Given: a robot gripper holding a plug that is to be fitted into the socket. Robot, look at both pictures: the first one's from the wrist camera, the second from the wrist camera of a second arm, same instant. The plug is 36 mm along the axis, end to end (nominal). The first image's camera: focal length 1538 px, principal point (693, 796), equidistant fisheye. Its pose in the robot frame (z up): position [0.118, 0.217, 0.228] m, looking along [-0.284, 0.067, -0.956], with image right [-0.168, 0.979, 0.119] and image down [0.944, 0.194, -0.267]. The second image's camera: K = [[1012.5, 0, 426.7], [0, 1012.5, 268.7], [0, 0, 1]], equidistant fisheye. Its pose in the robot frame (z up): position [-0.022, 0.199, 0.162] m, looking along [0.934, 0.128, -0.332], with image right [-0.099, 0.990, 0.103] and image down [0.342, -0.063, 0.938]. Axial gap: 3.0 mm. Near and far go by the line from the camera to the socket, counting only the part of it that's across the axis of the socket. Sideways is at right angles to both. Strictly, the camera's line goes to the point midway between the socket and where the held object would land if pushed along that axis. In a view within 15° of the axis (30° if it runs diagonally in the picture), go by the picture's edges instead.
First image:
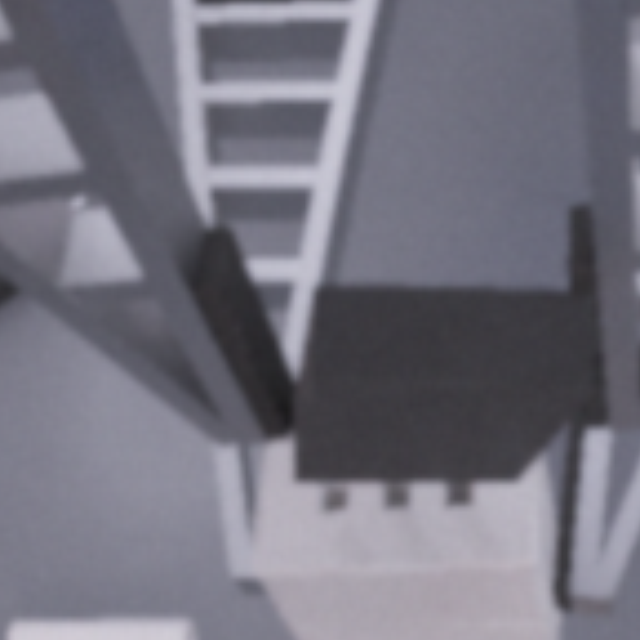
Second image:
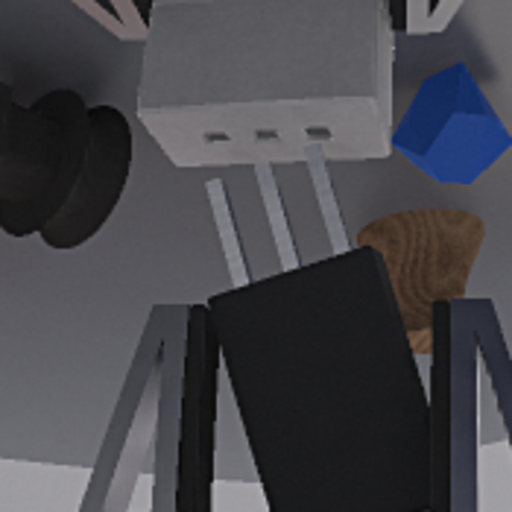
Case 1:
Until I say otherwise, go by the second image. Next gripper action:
Swing the plug's rear end 19° to the left and 9° nearer to the camera, pivoting on its tip. Roll it 4° clockwise, as seen from its rear end. Then guide it straight in.
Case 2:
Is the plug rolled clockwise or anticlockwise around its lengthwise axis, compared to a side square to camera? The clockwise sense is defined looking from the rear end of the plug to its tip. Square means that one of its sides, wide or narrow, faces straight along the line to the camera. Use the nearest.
Anticlockwise
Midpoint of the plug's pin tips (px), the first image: (389, 477)
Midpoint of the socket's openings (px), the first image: (395, 495)
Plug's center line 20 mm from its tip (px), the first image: (421, 408)
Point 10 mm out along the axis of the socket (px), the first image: (373, 436)
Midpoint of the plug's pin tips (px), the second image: (263, 164)
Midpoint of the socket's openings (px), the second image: (266, 136)
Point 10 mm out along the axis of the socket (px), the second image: (259, 232)
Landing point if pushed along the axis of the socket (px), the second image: (265, 135)
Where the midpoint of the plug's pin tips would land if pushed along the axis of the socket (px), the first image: (395, 494)
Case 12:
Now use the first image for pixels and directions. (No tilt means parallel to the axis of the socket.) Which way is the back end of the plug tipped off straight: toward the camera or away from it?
The back end is tipped toward the camera.
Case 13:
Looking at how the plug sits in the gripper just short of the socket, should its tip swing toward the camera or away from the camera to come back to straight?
Its tip should swing 19° toward the camera.
